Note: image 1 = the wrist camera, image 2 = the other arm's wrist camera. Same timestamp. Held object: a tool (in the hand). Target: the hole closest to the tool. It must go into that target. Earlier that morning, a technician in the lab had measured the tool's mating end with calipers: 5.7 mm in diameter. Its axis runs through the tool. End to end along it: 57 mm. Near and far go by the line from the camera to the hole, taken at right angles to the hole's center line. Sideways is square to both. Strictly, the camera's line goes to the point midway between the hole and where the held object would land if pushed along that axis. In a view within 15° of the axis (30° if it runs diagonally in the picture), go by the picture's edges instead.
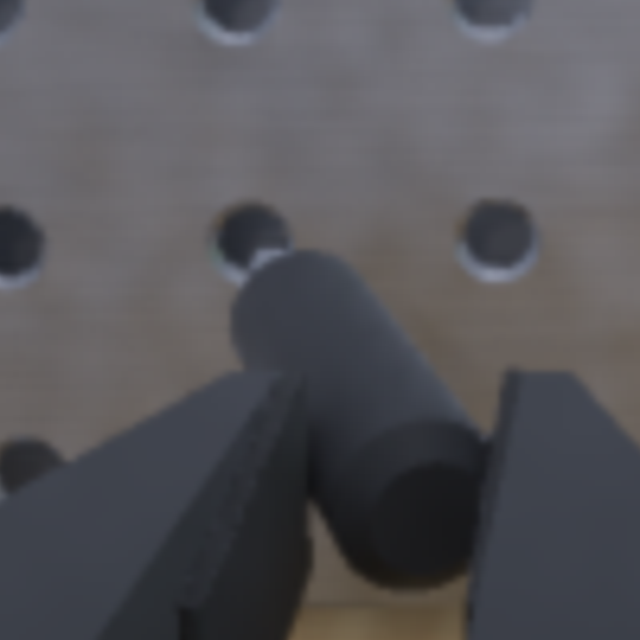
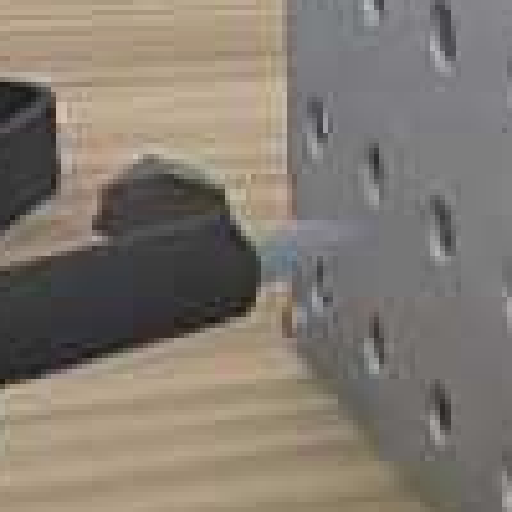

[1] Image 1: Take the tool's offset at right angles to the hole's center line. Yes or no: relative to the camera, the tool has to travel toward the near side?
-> No
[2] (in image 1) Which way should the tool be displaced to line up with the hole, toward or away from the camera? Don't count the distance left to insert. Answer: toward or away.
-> away
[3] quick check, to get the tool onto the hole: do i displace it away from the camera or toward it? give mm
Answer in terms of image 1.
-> away from the camera, 3.3 mm
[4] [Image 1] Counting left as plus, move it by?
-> 1.3 mm
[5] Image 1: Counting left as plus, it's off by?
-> -1.3 mm
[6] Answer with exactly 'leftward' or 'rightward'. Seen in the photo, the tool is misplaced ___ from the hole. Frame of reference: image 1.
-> rightward
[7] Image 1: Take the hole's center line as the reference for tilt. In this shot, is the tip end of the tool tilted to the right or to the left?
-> It's tilted to the left.
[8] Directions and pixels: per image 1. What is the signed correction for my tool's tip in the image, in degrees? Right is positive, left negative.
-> 17°
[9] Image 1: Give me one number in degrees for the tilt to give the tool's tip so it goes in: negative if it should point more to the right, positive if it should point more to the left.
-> -17°
